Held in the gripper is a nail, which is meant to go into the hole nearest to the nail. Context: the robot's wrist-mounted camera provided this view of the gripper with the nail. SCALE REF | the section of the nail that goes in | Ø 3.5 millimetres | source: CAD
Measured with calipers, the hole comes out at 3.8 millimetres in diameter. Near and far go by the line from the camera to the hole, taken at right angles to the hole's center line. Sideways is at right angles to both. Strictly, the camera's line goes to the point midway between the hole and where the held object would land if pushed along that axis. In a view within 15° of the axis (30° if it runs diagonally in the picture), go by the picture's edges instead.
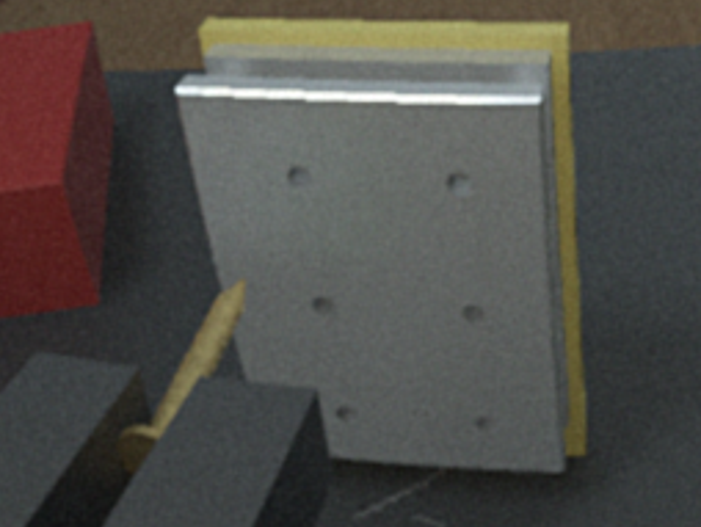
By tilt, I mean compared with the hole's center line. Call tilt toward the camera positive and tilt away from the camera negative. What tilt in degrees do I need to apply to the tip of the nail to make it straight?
+2.6°

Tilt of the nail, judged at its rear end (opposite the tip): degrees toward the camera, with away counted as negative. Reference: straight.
2.6°
